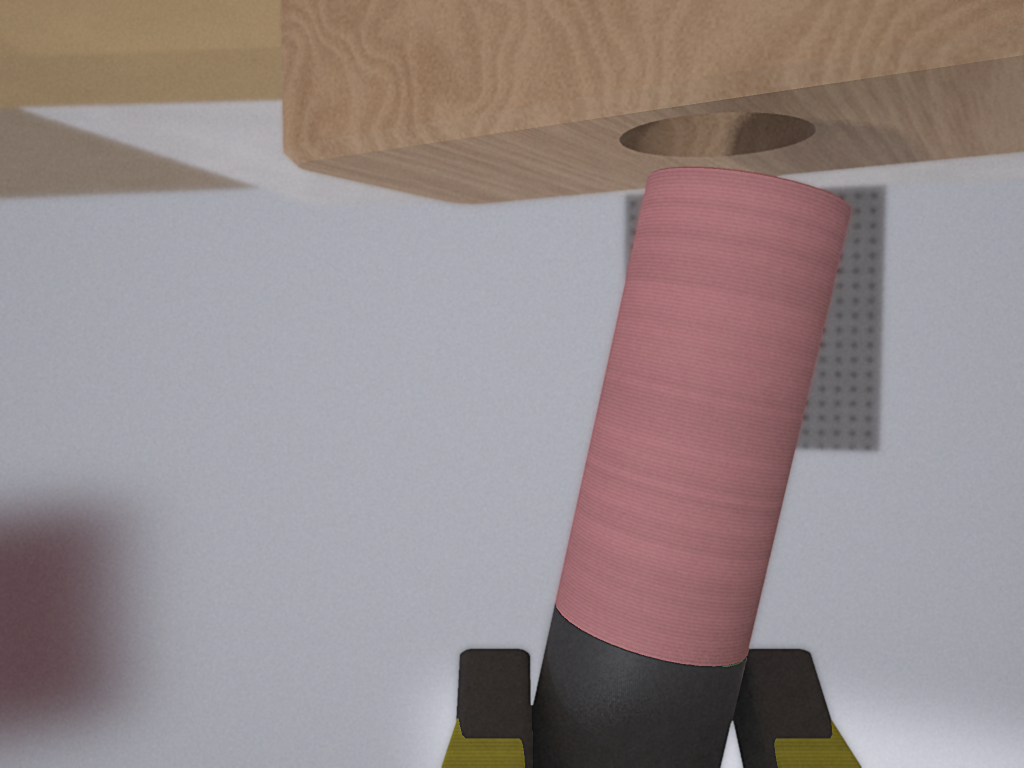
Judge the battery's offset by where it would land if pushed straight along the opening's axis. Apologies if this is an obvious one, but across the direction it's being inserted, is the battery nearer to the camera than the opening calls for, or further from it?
nearer
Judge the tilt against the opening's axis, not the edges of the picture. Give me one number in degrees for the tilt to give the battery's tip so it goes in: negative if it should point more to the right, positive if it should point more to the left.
+12°
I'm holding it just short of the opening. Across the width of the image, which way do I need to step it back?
To the left.
